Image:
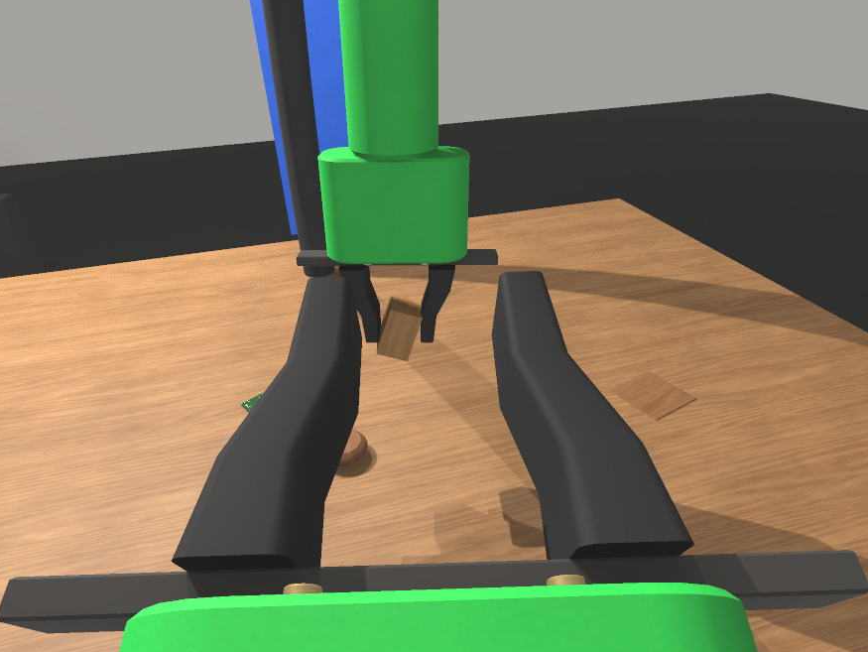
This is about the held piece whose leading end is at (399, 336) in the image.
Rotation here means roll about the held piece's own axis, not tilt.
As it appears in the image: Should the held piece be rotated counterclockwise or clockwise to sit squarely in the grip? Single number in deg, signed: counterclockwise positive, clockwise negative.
18
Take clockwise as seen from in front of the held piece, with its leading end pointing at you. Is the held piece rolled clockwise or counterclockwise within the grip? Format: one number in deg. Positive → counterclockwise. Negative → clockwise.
-18
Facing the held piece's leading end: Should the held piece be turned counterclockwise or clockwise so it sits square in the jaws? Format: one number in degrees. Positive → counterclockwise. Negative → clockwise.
18
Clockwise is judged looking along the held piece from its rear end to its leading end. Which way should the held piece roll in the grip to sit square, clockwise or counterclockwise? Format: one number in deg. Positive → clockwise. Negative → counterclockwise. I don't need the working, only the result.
18
